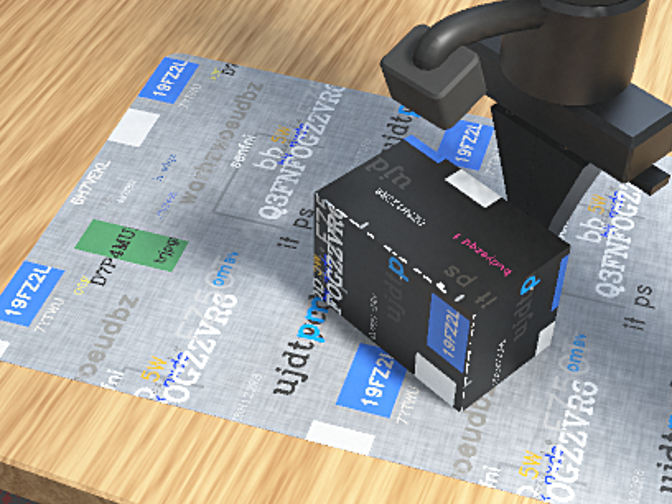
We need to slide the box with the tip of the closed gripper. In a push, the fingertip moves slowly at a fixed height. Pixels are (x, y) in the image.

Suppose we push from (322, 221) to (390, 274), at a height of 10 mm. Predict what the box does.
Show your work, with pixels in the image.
In the image, it goes mostly right.
The center of mass is at (435, 270). Projected to the push's height, it's at (431, 305).
The push's line passes through the center of mass.
Pushing right, through the center of mass, slides it with almost no turn.
Answer: It slides along with almost no turn.
